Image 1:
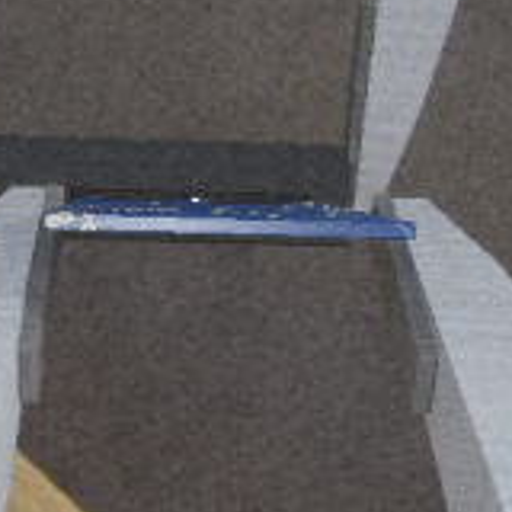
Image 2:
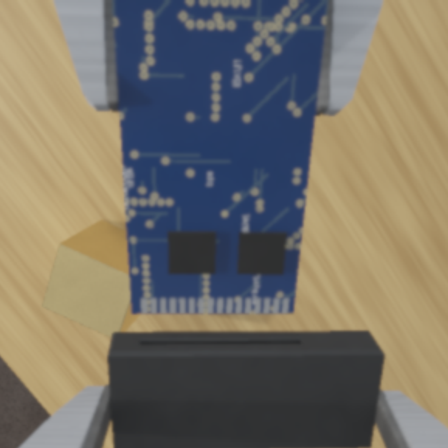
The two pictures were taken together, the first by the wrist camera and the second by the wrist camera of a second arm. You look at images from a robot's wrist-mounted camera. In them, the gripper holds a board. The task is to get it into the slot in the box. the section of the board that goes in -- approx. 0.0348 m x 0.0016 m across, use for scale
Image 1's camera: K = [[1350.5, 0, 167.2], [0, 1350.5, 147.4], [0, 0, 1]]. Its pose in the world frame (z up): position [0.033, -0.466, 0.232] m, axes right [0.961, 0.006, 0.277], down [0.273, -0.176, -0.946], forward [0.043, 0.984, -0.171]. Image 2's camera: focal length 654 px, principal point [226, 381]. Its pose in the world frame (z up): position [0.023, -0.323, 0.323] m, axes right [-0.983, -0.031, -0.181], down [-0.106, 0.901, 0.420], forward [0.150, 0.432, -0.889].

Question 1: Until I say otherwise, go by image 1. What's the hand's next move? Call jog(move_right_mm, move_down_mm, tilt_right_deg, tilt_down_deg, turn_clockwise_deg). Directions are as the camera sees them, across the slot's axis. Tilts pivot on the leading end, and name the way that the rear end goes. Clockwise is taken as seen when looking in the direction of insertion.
jog(-2.0, 0.7, 0, 9, 0)
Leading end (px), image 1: [203, 206]
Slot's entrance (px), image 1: [189, 202]
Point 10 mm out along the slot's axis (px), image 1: [190, 214]
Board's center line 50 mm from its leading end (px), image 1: [220, 218]
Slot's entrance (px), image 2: [221, 340]
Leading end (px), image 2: [213, 312]
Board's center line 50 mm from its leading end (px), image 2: [219, 57]
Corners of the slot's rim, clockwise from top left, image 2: [140, 339], [300, 338], [301, 342], [139, 343]
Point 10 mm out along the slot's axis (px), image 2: [222, 298]
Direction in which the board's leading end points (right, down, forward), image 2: [-0.03, 0.80, 0.60]
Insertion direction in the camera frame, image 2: [-0.02, 0.89, 0.46]
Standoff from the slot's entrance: 7.0 mm
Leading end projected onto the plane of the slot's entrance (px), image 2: [212, 342]
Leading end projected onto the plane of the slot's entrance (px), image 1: [202, 197]

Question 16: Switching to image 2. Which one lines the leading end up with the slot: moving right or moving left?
Right

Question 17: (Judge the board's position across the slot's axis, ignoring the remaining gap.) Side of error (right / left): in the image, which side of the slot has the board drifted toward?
Left
